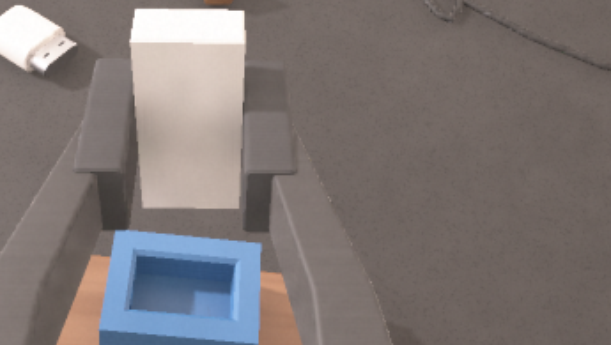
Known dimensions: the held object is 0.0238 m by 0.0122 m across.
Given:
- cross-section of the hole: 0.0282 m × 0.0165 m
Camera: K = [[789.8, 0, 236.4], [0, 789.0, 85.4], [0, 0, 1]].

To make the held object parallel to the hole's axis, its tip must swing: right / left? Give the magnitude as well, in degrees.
Left, 6°

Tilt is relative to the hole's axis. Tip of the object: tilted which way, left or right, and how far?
6° to the right

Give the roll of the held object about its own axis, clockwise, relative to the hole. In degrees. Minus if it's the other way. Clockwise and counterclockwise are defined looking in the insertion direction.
-2

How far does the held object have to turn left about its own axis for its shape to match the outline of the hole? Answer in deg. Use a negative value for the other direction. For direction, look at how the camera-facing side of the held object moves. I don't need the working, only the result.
2

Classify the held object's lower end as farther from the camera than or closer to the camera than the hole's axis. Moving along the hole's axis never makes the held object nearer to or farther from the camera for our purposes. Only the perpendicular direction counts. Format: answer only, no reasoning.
Farther

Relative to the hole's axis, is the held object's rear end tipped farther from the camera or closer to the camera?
Farther

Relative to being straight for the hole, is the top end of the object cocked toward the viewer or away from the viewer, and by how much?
Away from the viewer, 9°

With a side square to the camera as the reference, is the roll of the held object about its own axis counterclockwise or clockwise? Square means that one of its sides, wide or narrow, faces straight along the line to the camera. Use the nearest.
Clockwise

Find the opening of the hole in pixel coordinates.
(184, 284)

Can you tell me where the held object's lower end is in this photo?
(191, 191)

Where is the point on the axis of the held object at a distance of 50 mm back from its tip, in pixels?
(189, 29)

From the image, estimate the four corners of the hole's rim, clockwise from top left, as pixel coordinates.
(136, 252), (236, 262), (233, 316), (129, 307)

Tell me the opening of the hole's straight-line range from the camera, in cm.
22.5 cm

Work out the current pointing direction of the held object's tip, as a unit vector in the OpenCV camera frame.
[-0.02, 0.78, 0.63]

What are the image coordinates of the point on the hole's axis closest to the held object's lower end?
(193, 221)

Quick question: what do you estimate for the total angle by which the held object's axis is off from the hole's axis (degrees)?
10°
